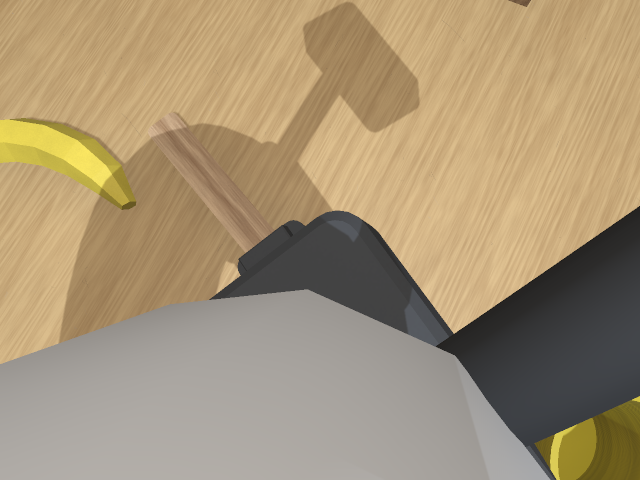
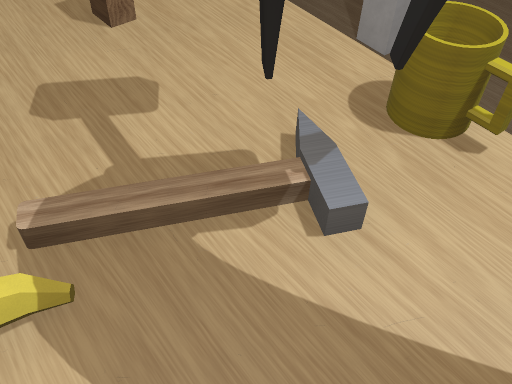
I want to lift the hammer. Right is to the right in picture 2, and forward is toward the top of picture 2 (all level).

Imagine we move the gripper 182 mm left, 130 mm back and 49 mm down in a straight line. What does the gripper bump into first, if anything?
Nothing
